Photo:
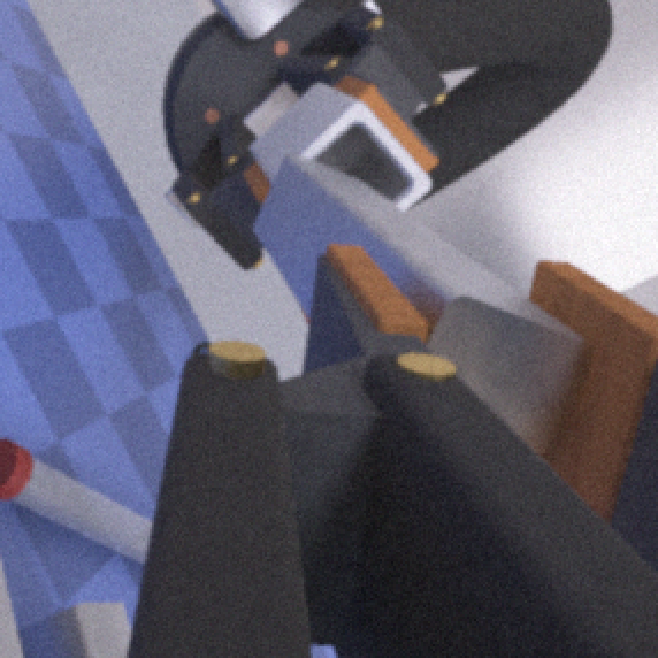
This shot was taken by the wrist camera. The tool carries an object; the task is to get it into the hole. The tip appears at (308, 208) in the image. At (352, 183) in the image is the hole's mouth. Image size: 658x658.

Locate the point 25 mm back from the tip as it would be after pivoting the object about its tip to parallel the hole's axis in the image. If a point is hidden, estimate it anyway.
(328, 234)
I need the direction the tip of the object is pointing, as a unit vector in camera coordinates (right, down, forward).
[-0.05, -0.35, 0.94]
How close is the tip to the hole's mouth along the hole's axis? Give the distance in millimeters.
8.4 mm
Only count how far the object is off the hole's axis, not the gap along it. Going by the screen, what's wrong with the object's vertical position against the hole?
It's low
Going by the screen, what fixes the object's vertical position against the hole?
Bring it higher
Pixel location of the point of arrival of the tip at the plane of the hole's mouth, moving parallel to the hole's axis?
(303, 200)
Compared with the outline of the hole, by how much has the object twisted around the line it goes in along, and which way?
Anticlockwise, 24°.
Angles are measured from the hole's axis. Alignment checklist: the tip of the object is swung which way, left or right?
left
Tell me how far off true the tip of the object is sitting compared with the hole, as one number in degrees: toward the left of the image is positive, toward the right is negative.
2°
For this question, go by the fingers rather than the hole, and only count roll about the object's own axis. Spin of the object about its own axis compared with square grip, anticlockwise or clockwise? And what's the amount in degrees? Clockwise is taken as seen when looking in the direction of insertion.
18° clockwise
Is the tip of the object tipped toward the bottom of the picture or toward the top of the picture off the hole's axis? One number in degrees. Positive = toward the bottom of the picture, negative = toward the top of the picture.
0
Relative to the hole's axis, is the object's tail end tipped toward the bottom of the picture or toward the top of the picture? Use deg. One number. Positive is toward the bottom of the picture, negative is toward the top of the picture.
0
